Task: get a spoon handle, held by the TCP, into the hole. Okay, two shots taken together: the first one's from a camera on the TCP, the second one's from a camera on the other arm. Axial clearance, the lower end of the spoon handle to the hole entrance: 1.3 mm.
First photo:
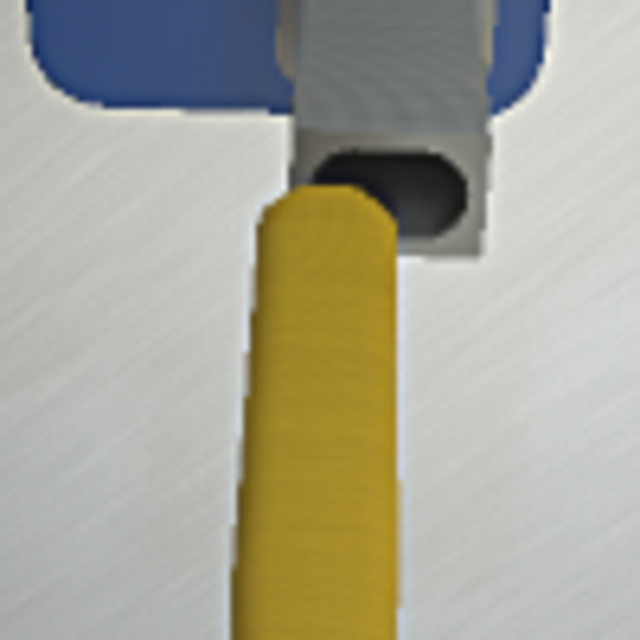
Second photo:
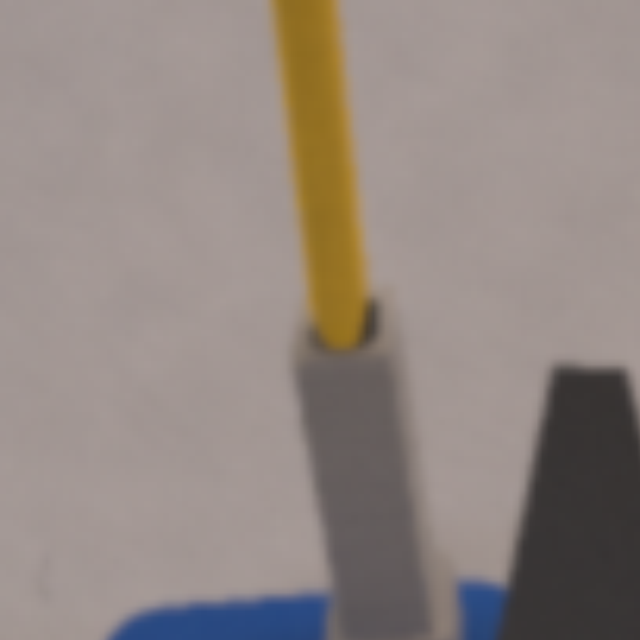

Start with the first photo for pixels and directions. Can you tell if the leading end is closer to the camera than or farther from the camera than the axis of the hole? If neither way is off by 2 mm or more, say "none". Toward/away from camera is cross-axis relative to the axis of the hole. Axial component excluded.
none

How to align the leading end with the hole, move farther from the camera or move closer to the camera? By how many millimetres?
closer, 0.2 mm

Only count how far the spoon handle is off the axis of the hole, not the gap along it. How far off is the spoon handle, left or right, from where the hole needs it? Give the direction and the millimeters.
4.7 mm left

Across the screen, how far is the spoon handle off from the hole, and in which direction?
4.7 mm to the left

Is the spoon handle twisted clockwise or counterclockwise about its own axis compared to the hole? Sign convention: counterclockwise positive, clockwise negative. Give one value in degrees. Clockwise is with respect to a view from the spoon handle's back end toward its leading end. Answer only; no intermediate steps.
-2

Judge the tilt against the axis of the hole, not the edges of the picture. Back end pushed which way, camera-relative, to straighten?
Toward the camera.

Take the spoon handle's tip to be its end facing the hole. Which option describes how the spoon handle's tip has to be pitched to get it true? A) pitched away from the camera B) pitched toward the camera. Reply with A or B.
A
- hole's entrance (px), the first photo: (388, 195)
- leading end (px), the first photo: (327, 204)
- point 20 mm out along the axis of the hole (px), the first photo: (389, 323)
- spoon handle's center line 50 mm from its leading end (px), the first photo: (314, 607)
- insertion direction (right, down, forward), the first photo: [0.03, -0.65, 0.76]
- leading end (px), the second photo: (343, 333)
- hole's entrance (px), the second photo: (344, 323)
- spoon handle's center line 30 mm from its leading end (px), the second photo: (310, 51)
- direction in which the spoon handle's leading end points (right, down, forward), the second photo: [0.05, 0.81, 0.59]
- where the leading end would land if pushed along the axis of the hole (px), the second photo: (345, 344)
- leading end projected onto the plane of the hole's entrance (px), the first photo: (327, 197)
